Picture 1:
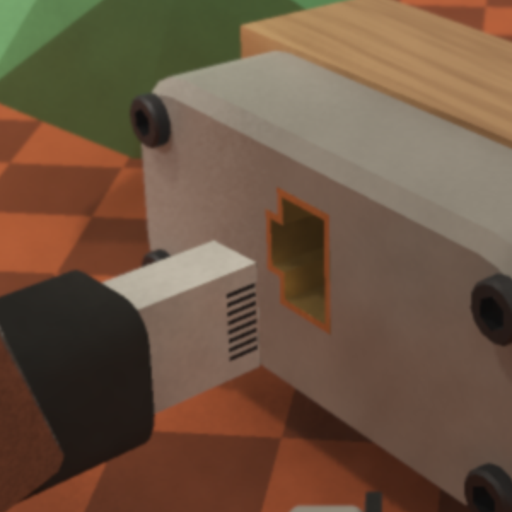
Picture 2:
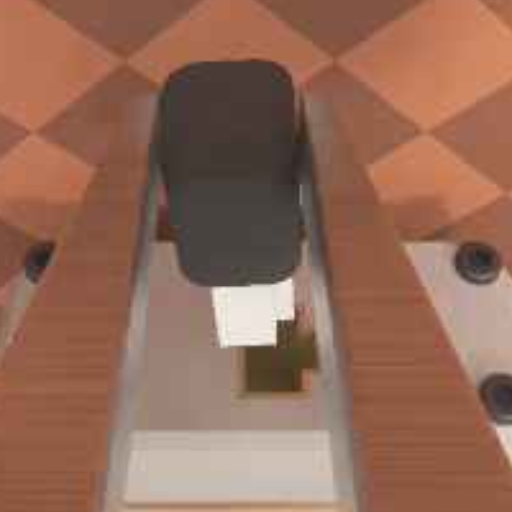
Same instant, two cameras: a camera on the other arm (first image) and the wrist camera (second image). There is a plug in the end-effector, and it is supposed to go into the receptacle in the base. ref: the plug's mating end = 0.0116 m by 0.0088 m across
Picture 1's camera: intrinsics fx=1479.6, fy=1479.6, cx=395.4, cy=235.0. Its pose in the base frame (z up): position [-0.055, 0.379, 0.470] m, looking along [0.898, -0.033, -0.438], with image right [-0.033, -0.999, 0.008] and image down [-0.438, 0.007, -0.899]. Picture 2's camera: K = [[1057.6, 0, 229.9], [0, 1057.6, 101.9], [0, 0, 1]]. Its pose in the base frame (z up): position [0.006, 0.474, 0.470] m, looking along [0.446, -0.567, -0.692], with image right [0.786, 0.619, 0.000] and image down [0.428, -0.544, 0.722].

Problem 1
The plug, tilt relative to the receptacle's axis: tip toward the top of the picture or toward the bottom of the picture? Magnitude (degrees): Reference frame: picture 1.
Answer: 2° up
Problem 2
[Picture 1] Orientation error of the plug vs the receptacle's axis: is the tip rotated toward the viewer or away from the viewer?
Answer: away
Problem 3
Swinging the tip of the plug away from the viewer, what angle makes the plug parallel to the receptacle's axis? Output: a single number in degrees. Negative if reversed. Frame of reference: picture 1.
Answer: -4
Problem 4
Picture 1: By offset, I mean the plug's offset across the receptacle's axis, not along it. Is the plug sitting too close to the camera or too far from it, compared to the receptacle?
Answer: Too close
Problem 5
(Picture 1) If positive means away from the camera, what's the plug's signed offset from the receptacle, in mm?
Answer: -3 mm
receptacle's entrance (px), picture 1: (303, 260)
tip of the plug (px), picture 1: (238, 302)
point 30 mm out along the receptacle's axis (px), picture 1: (46, 352)
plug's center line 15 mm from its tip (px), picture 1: (112, 355)
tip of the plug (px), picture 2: (248, 304)
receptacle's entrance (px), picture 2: (272, 349)
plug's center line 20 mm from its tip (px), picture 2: (236, 201)
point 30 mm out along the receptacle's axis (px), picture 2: (280, 204)
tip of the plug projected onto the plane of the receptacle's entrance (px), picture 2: (247, 349)
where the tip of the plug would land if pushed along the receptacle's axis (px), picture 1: (322, 272)
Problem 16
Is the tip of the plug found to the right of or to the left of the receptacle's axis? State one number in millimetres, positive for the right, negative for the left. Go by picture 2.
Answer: -3
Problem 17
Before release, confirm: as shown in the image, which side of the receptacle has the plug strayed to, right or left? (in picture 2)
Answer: Left
